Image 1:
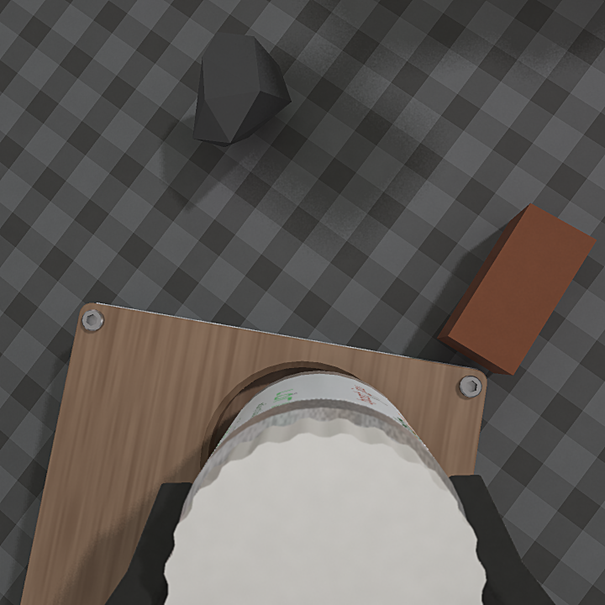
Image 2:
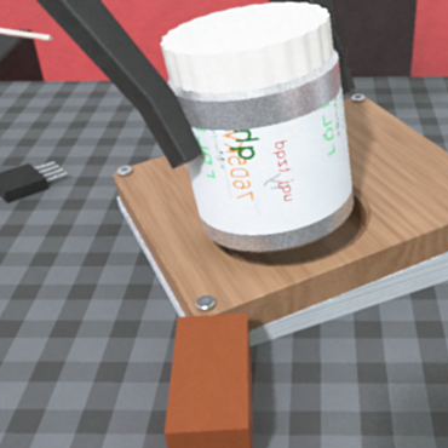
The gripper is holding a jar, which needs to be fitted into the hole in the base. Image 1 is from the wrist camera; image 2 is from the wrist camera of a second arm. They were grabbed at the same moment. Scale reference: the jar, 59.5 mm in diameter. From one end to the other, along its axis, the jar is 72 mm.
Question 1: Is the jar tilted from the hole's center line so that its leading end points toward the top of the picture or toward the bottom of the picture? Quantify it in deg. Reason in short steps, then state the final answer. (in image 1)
Leading end at [319, 466]
50 mm back along its center line: [321, 538]
If it were straight, that would be at [323, 516]
The difference has a component of 21.9 px toward the bottom of the picture
At about 4.77 px/mm, that's 21.9 / 4.77 = 4.6 mm
Its tail end leans asin(4.6 / 50) = 5° that way, so its leading end points toward the top of the picture
Answer: 5 degrees up

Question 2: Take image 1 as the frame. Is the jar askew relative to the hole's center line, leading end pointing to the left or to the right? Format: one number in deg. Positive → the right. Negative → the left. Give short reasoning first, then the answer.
Leading end at [319, 466]
50 mm back along its center line: [321, 538]
If it were straight, that would be at [323, 516]
The difference has a component of 2.0 px to the left
At about 4.65 px/mm, that's 2.0 / 4.65 = 0.4 mm
Its tail end leans asin(0.4 / 50) = 0° that way
Answer: 0

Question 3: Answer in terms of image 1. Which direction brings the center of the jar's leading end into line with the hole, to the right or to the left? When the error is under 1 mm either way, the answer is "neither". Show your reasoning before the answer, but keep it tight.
Leading end at [319, 466], hole at [302, 464]
Gap along the axis ≈ 3.6 mm
Pushed straight in, it lands at [319, 463]
Its miss has a component of 16.6 px to the right
Scale that way ≈ 3.17 px/mm
Offset = 16.6 / 3.17 = 5.2 mm
Answer: Left
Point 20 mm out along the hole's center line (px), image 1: [301, 479]
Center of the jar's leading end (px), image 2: [278, 214]
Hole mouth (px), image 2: [289, 216]
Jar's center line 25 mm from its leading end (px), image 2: [267, 155]
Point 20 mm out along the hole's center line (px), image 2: [284, 172]
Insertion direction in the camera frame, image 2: [0.10, 0.76, 0.64]
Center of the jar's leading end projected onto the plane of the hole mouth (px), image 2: [279, 221]

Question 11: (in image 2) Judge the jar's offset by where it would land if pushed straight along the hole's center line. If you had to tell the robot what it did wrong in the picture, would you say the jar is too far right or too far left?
I'd say it's too far left.

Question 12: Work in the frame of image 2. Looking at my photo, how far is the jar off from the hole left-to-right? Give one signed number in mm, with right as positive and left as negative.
-4.3 mm
